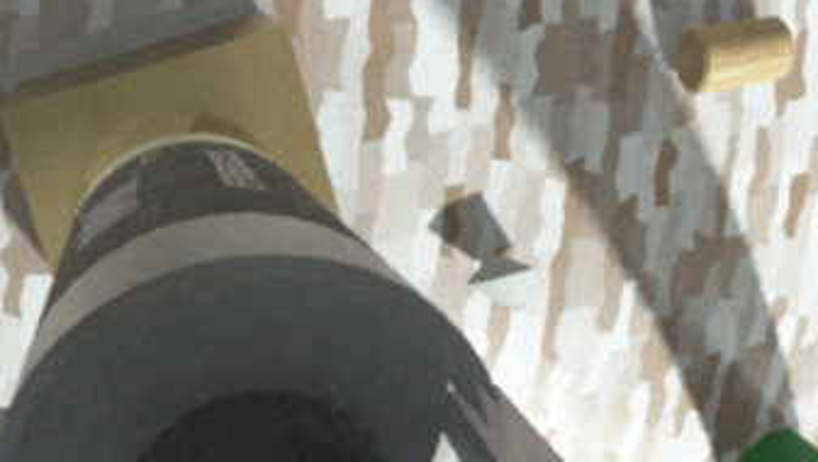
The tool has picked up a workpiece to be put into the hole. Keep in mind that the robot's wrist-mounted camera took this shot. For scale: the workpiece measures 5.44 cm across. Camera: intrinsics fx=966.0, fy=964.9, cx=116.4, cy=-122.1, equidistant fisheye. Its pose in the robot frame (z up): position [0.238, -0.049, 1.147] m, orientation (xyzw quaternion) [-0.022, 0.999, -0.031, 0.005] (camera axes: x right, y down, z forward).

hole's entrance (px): x=178, y=211
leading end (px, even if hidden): x=192, y=252
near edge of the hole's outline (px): x=159, y=117
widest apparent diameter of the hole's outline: 199 px
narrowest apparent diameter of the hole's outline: 186 px
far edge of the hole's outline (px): x=197, y=300
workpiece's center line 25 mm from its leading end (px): x=200, y=281
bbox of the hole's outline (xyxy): [79, 116, 276, 302]
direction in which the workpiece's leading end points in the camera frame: [0.02, 0.16, 0.99]
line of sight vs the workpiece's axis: 14°
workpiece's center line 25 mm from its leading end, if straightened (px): x=201, y=292
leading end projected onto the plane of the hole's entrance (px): x=177, y=180
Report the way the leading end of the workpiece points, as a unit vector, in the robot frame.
[-0.02, 0.10, -1.00]
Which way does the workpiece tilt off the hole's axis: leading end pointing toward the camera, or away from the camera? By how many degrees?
6° away
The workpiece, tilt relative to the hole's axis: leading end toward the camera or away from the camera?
away
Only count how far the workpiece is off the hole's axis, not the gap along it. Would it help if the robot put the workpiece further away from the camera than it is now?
Yes
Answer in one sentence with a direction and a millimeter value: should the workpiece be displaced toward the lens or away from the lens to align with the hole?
It should be displaced 9.3 mm away from the lens.
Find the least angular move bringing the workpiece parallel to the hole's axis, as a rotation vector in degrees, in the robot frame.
[-6, -1, 0]
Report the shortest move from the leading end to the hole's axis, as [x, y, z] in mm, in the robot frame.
[-0.9, 9.4, 0.0]
